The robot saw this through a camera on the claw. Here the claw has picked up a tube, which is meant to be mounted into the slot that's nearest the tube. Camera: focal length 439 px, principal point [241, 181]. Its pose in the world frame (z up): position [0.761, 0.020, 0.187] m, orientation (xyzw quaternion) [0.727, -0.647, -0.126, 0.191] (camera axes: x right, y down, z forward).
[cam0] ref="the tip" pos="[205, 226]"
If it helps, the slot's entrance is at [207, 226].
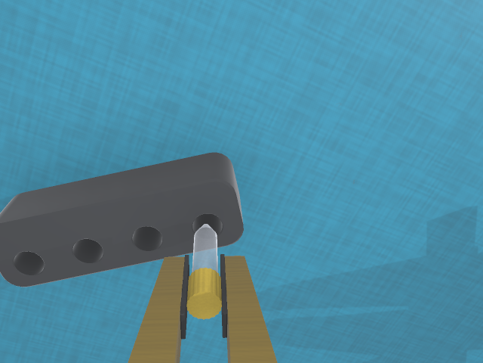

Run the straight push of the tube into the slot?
Yes. It's lined up and straight, so push it straight in.
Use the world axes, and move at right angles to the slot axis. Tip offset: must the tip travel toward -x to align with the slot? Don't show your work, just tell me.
yes
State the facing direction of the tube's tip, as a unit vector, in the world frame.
[0.00, 0.00, -1.00]
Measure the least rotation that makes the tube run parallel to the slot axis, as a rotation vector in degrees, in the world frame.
[0, 0, 0]
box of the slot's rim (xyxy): [192, 214, 222, 239]
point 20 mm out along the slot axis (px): [207, 254]
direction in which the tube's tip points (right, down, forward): [-0.06, -0.44, 0.89]
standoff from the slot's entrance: 1.0 mm
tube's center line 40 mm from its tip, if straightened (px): [204, 289]
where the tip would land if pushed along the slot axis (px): [205, 224]
